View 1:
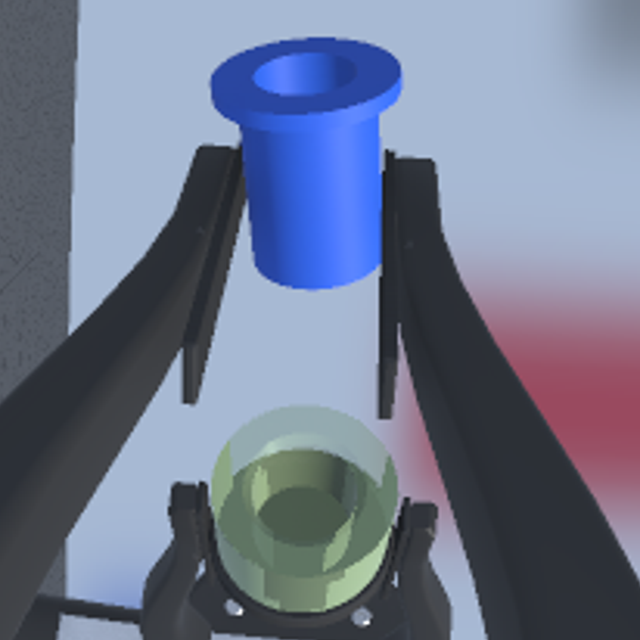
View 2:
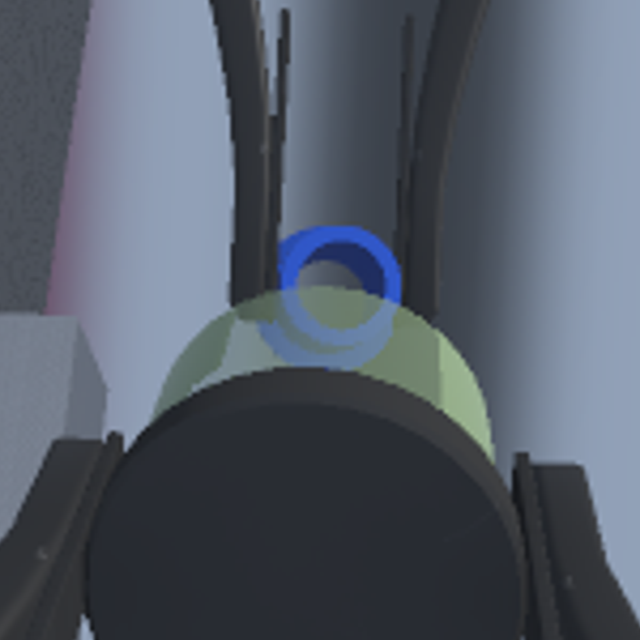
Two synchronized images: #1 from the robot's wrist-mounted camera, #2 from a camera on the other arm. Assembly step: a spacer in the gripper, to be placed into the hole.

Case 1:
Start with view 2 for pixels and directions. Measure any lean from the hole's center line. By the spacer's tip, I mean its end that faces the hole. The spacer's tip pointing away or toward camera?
toward
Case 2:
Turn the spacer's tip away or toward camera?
away
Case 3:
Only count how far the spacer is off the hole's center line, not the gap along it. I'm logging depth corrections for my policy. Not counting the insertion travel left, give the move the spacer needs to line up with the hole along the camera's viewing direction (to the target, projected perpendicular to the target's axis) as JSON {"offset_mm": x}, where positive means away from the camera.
{"offset_mm": -5.7}
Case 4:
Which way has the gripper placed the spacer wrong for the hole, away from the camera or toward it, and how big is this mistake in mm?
Away from the camera, 5.7 mm.
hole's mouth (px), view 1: x=304, y=488
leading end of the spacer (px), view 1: x=318, y=253
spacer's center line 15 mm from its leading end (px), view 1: x=310, y=140
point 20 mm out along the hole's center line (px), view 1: x=307, y=440
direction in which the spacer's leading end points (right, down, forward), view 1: [0.09, 0.90, 0.43]
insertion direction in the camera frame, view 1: [0.03, 0.63, 0.77]
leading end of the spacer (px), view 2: x=341, y=285
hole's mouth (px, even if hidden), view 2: x=320, y=446
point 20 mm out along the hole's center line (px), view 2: x=330, y=365
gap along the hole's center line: 6.27 cm
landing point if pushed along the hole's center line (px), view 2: x=317, y=503
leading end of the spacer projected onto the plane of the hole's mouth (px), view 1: x=307, y=456
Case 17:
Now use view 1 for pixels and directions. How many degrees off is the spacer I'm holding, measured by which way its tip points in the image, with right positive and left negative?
6°
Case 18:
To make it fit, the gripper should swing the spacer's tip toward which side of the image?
Left
